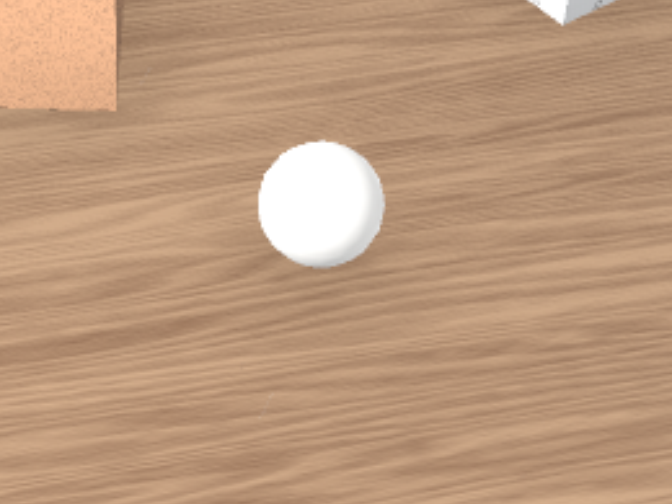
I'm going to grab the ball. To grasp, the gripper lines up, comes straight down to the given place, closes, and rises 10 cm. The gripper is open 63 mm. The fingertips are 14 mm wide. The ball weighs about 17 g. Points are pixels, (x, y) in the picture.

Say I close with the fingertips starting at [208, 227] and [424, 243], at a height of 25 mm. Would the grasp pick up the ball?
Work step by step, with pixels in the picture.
Way in: clear.
The fingers overlap it by 7 mm from their tips.
They meet a corner or a slope.
That's too steep for friction to hold.
Answer: No.
